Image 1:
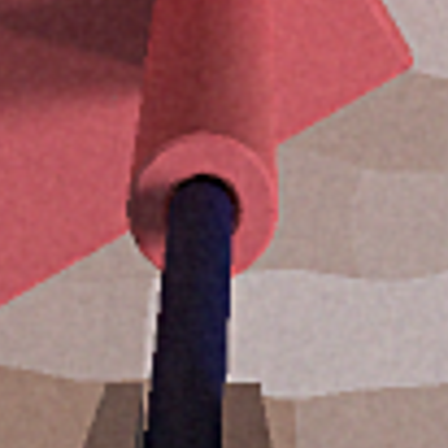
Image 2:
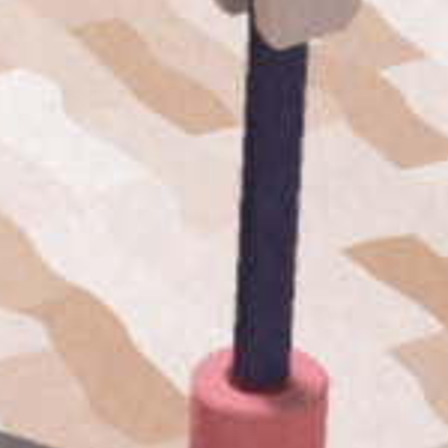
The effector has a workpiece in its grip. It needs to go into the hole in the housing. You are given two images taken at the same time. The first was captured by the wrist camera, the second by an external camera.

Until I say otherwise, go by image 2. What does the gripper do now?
It's lined up and straight, so slide it straight in.
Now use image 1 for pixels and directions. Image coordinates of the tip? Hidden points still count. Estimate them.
(201, 211)
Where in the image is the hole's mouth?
(202, 210)
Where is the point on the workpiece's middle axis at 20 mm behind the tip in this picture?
(191, 337)
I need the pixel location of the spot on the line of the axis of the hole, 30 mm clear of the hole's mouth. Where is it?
(191, 412)
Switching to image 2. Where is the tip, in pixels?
(260, 374)
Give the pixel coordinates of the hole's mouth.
(260, 376)
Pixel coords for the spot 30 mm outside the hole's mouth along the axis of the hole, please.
(275, 46)
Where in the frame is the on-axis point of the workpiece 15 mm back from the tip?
(269, 214)
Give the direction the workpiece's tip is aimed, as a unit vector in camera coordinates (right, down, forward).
[-0.07, 0.91, 0.41]
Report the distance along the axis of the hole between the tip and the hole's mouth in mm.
0 mm
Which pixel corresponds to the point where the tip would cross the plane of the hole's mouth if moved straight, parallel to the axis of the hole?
(260, 376)
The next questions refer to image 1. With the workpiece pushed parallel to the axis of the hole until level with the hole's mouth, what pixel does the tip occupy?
(201, 210)
